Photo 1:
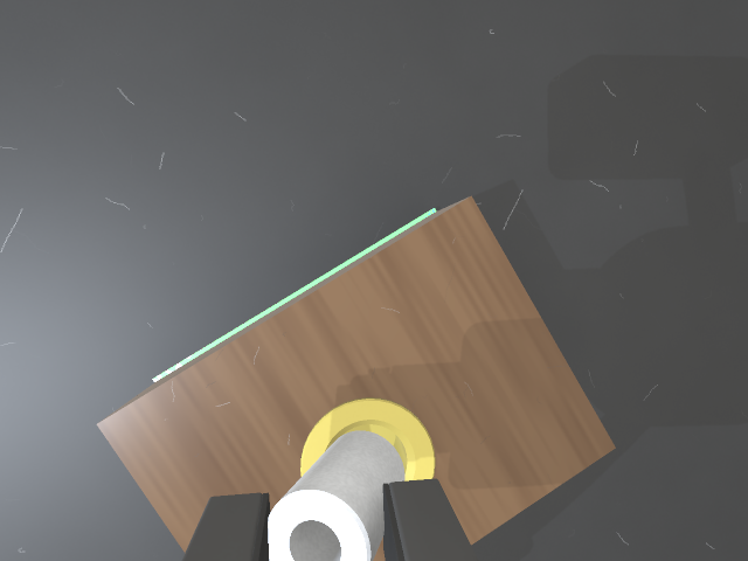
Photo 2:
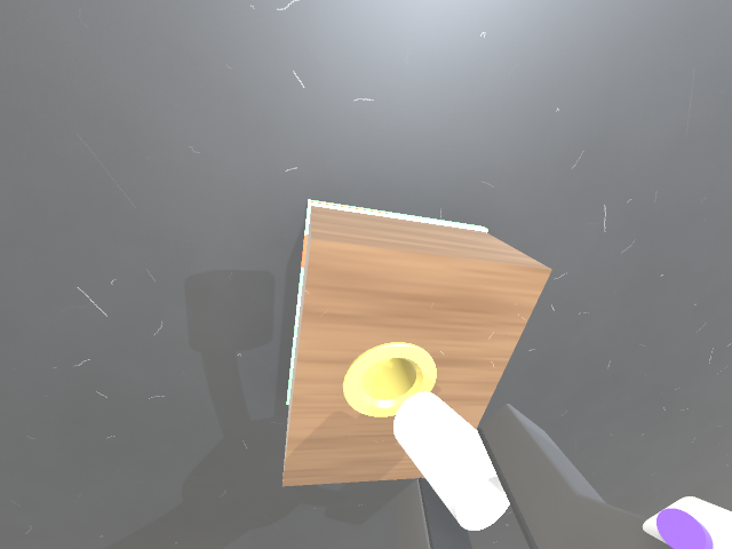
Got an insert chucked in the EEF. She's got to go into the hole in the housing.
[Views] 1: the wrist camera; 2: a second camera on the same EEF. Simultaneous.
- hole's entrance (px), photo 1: (369, 466)
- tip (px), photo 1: (363, 471)
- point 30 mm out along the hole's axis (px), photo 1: (383, 531)
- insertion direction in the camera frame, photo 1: [-0.11, -0.04, 0.99]
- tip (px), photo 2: (418, 419)
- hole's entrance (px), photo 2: (391, 383)
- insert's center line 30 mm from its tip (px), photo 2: (489, 494)
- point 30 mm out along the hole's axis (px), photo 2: (416, 464)
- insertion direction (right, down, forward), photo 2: [-0.16, -0.42, 0.89]
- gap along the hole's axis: 15.0 mm
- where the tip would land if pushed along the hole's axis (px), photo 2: (405, 384)
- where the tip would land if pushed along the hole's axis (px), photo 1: (359, 446)
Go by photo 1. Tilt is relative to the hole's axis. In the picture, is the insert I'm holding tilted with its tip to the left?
No
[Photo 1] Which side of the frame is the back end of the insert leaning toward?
Left
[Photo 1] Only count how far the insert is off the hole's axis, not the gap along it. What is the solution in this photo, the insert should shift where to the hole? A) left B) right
B
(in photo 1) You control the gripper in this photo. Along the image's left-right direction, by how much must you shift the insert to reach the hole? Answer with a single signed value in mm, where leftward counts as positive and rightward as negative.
-1.5 mm
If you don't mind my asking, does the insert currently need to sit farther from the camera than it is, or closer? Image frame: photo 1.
farther
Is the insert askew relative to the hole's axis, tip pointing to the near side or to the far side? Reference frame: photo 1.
far side
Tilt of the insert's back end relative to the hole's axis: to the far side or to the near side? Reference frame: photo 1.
near side
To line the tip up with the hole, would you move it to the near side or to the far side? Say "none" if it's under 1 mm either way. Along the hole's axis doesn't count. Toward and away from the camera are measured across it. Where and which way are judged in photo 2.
near side
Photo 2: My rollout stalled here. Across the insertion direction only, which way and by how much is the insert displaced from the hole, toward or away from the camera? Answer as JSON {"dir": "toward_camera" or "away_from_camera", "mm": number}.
{"dir": "away_from_camera", "mm": 3.2}
